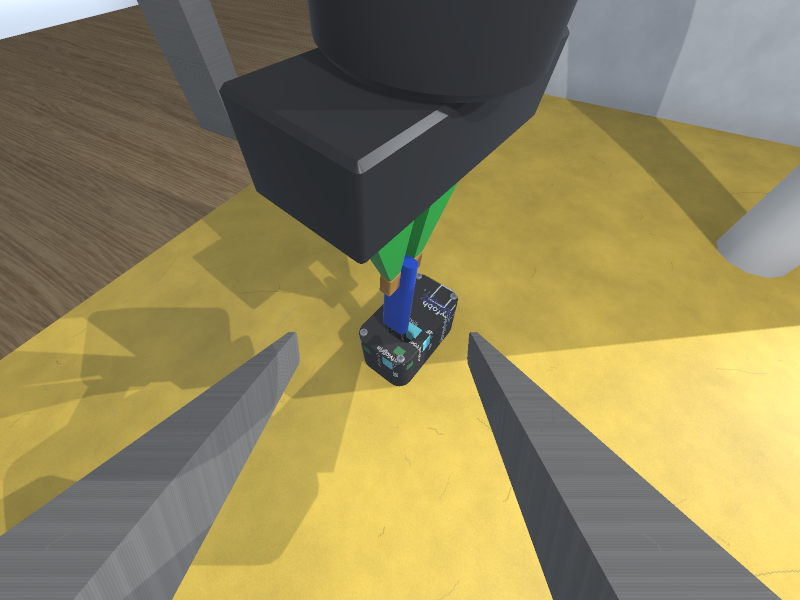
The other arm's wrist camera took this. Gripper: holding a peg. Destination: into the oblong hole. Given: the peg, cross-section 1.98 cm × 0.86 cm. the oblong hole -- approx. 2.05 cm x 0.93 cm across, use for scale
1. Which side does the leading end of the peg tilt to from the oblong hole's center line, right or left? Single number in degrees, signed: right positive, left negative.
-5

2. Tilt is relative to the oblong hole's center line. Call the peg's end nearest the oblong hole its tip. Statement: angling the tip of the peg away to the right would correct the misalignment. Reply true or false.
true

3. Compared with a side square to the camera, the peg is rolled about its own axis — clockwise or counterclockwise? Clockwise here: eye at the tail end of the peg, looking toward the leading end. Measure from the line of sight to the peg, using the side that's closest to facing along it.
clockwise

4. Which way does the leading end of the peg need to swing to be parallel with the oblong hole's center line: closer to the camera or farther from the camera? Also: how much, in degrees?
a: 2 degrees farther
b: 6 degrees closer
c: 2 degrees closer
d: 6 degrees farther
d

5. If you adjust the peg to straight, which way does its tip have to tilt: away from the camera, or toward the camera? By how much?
Away from the camera, 6 degrees

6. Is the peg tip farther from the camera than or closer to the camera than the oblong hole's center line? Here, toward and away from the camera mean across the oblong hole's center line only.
farther

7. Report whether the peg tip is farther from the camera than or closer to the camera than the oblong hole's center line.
farther
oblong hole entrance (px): [399, 331]
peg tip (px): [395, 324]
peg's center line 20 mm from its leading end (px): [397, 305]
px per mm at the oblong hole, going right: 1.4
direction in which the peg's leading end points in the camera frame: [-0.07, 0.66, 0.75]
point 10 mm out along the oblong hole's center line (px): [399, 323]
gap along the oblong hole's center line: 6 mm
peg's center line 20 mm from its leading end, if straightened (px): [394, 308]
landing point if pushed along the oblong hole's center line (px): [395, 328]
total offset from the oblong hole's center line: 4 mm
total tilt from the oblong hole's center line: 7 degrees
